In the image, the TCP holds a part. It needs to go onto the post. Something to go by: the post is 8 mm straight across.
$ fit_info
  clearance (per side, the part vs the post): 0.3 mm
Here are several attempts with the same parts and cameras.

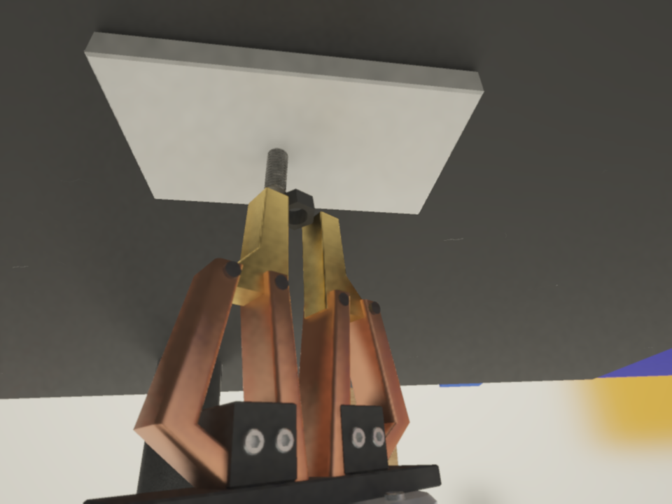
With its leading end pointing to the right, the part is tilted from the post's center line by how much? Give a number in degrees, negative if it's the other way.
-7
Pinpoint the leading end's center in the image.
(294, 202)
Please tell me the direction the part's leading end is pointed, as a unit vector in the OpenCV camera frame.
[-0.15, -0.81, 0.57]

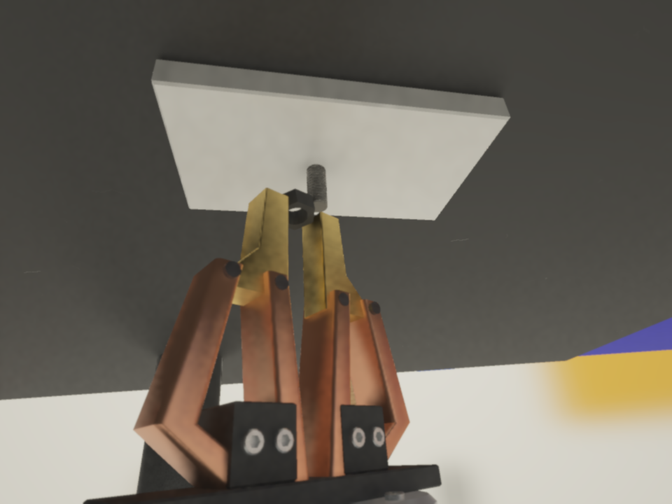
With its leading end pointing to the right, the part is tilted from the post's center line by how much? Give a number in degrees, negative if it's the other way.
-7
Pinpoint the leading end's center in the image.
(293, 202)
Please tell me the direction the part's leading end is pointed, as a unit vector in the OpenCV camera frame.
[-0.19, -0.81, 0.56]

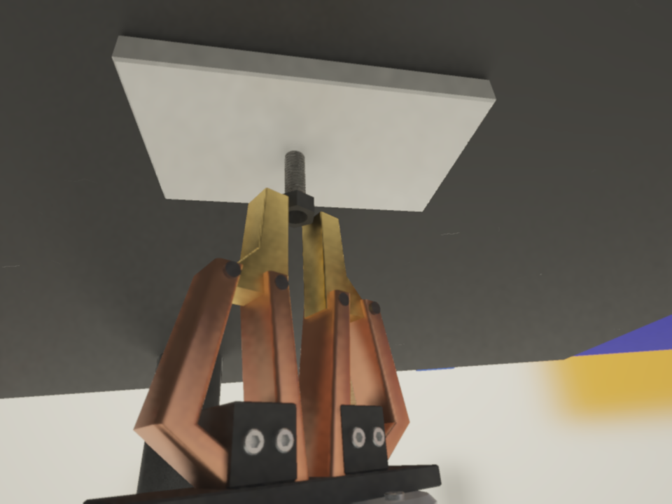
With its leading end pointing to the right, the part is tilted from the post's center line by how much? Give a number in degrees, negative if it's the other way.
0
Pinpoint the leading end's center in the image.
(295, 201)
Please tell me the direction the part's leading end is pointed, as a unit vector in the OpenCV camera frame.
[-0.06, -0.89, 0.45]

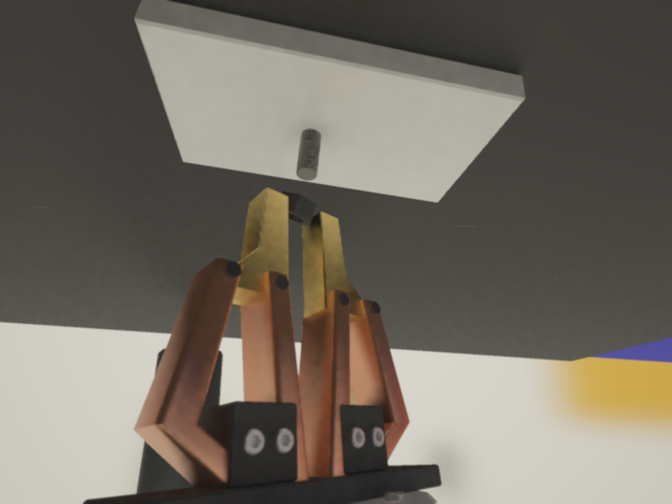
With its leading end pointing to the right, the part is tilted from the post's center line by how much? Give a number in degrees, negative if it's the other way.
15
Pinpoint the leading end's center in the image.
(300, 200)
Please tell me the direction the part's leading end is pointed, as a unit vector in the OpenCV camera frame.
[0.36, -0.92, 0.18]

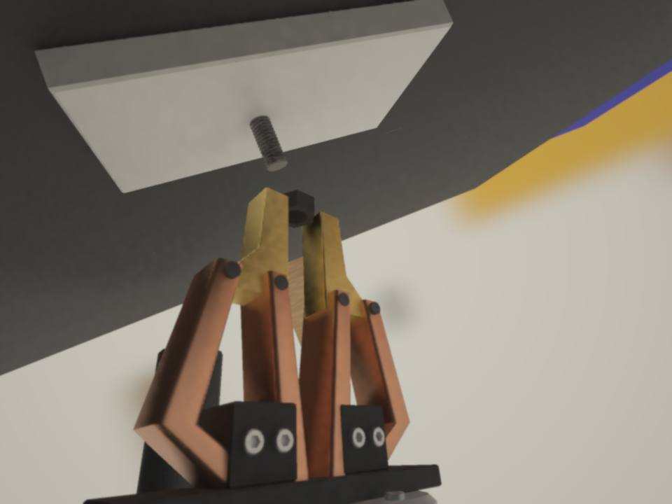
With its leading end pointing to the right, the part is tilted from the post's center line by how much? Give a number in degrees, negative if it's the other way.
17
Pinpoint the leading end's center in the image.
(295, 201)
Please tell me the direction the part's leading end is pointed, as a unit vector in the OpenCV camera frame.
[-0.06, -0.89, 0.45]

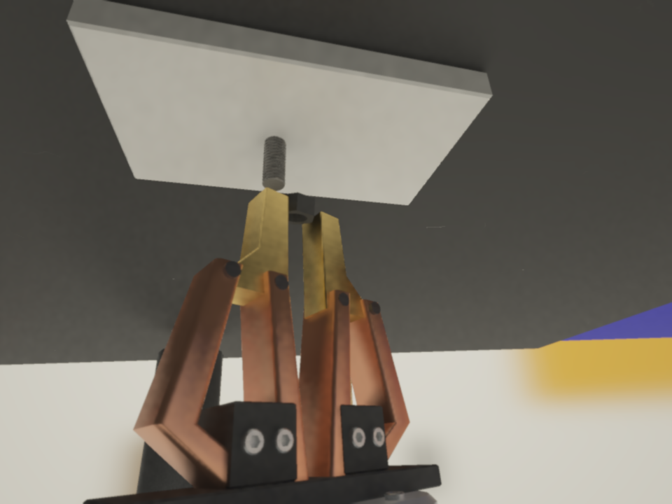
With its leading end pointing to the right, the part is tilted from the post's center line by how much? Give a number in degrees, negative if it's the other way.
3
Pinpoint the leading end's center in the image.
(296, 200)
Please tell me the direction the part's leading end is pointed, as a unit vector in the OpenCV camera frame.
[0.03, -0.97, 0.25]

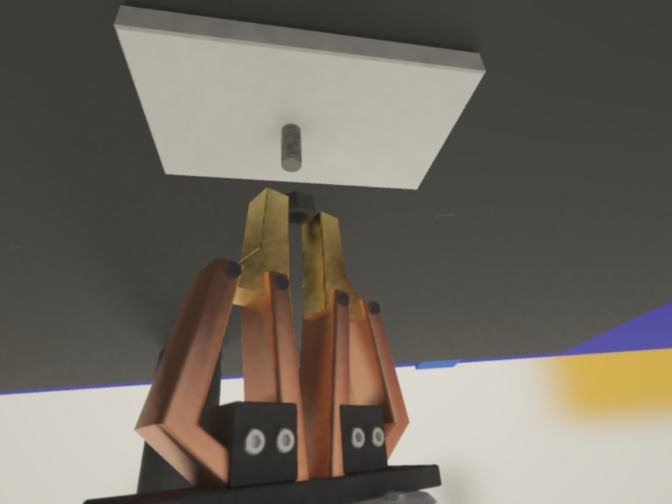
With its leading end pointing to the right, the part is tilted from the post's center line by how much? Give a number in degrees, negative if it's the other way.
-7
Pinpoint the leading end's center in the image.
(294, 201)
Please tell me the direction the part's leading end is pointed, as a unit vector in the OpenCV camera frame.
[-0.17, -0.92, 0.35]

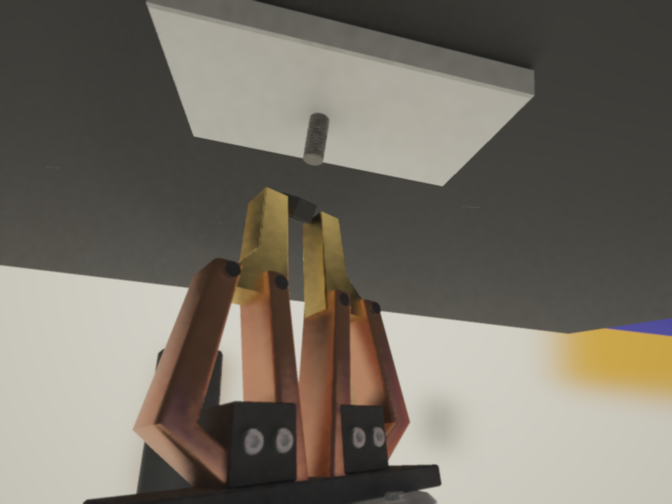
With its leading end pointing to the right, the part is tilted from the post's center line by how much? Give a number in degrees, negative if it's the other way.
11
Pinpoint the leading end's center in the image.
(300, 200)
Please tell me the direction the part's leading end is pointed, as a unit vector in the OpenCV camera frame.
[0.35, -0.94, 0.00]
